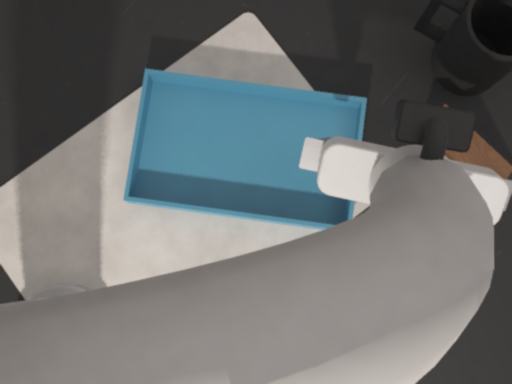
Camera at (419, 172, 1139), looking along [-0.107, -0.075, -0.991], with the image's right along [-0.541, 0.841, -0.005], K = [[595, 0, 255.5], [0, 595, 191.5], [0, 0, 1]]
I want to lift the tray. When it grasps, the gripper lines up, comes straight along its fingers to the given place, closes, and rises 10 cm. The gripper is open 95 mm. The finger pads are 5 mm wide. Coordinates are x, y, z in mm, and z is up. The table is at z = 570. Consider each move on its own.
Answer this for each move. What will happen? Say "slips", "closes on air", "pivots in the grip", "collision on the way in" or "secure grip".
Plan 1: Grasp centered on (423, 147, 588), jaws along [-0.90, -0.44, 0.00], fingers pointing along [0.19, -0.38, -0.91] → secure grip
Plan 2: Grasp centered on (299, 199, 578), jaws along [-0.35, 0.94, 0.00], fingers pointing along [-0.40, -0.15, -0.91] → secure grip
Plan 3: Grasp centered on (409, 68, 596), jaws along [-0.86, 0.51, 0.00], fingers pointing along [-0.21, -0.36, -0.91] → slips
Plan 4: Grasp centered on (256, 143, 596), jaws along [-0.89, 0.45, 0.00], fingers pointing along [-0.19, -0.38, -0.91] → slips
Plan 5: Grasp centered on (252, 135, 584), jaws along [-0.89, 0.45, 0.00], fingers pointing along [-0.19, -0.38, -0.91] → pivots in the grip
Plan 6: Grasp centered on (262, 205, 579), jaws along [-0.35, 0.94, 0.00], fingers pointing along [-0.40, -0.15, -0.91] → secure grip
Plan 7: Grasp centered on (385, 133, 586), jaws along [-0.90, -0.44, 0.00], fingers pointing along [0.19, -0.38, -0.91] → secure grip
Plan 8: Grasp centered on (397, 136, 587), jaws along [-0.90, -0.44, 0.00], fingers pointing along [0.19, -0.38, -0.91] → secure grip
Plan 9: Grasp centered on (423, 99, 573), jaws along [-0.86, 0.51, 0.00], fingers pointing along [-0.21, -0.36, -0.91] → collision on the way in
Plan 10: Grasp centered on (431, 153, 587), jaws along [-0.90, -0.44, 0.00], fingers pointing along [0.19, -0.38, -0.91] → collision on the way in
